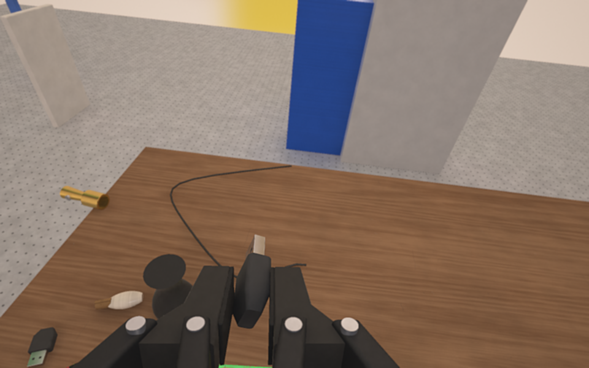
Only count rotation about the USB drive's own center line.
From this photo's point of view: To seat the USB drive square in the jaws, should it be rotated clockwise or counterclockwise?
Counterclockwise

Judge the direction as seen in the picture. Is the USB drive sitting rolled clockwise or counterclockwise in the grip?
Clockwise

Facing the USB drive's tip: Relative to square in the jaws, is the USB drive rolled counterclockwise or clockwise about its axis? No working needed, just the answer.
Counterclockwise
